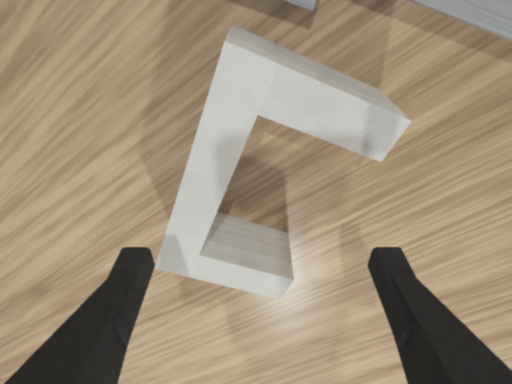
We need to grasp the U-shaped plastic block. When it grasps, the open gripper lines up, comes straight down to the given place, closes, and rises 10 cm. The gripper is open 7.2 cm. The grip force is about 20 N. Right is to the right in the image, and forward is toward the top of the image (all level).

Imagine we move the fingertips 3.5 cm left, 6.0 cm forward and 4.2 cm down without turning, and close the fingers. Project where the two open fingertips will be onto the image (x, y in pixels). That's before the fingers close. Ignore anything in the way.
(44, 34) and (263, 34)

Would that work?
No

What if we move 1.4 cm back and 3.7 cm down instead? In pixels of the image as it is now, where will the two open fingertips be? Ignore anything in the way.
(181, 215) and (338, 214)

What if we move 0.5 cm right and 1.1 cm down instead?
(175, 233) and (373, 233)

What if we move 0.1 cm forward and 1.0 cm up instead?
(144, 278) and (379, 278)
